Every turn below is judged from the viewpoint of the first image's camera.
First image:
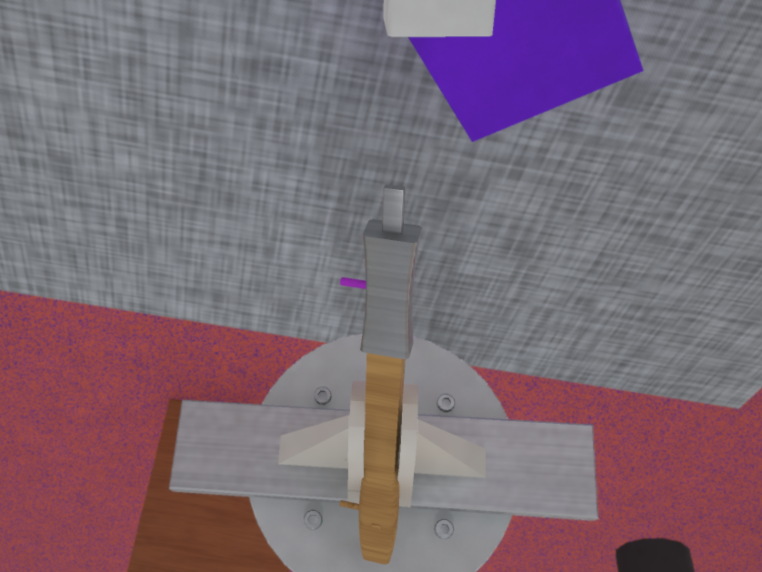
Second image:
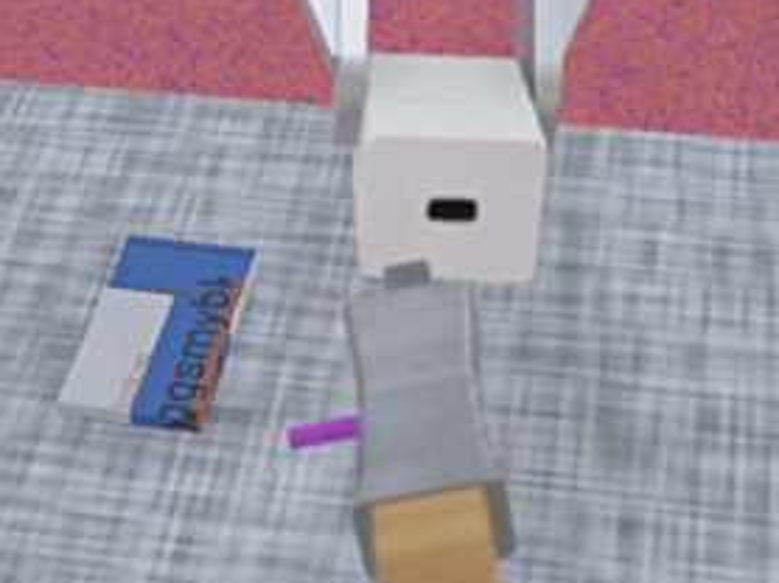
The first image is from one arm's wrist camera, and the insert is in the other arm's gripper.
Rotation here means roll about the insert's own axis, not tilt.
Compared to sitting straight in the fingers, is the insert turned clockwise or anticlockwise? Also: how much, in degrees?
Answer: clockwise, 10°

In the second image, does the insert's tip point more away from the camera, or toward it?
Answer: away
